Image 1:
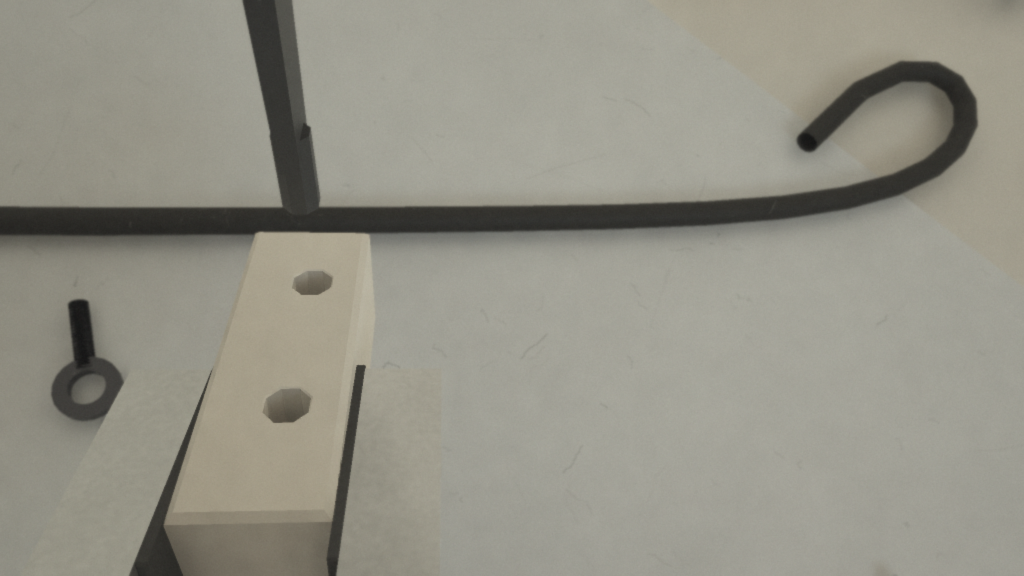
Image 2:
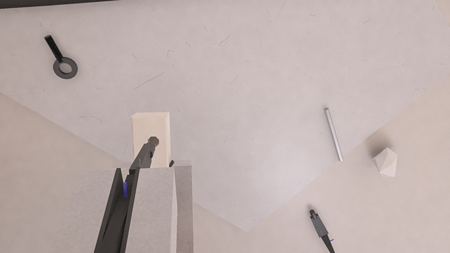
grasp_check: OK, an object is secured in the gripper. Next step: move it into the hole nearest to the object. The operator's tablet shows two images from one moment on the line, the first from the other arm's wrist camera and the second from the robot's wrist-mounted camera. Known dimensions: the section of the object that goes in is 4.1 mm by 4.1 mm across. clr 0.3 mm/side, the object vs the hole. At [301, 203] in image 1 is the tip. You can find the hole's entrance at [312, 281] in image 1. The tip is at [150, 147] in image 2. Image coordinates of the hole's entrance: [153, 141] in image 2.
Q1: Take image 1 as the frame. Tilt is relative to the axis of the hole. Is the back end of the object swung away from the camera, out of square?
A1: No
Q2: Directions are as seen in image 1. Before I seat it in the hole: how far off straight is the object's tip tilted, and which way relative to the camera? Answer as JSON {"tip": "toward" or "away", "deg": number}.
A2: {"tip": "away", "deg": 5}
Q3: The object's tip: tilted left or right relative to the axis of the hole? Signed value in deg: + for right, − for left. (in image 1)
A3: 1
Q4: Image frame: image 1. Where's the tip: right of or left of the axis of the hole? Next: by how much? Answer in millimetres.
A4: 0.0 mm
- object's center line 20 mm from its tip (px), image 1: [276, 43]
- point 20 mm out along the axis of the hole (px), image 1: [292, 139]
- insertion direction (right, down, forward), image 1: [-0.06, 0.76, 0.64]
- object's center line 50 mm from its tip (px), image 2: [127, 205]
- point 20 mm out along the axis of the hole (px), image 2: [147, 152]
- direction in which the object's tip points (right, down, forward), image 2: [-0.10, -0.24, 0.97]
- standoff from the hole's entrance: 11.6 mm
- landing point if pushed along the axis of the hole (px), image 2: [153, 141]
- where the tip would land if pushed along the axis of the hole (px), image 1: [312, 280]
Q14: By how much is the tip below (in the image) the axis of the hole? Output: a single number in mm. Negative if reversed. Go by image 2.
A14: -0.2
